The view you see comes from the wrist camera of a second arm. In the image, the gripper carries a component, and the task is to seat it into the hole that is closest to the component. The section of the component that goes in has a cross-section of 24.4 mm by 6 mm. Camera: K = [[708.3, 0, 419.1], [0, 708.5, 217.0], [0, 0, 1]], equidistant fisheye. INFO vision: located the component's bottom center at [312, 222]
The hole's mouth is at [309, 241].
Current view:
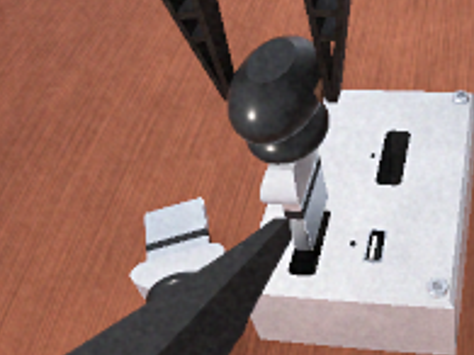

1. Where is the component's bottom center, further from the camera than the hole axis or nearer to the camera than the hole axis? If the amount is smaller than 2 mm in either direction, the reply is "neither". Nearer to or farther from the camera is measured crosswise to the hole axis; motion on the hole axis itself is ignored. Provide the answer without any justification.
further

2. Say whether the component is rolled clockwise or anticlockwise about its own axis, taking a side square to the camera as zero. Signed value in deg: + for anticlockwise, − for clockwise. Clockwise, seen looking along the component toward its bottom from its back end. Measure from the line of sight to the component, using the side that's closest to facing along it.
-25

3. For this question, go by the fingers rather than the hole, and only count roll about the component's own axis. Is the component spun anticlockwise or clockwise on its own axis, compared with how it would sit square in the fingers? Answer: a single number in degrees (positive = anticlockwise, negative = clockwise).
0

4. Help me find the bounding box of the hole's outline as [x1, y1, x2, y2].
[286, 208, 331, 276]

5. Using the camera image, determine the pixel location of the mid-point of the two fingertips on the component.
[281, 96]

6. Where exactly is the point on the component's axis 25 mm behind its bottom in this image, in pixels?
[298, 170]

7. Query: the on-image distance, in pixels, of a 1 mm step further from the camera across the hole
2.3

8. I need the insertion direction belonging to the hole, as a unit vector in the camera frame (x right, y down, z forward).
[0.06, 0.65, 0.76]

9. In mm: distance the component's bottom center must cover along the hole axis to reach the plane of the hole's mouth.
1.5 mm

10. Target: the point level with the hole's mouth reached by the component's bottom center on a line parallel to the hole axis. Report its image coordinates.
[313, 225]

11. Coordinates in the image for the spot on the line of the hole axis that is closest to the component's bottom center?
[309, 238]

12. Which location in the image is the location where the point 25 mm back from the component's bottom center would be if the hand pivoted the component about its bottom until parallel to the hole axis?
[298, 170]

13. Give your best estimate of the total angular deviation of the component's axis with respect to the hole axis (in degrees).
0

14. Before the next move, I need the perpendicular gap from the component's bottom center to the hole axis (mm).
6.7
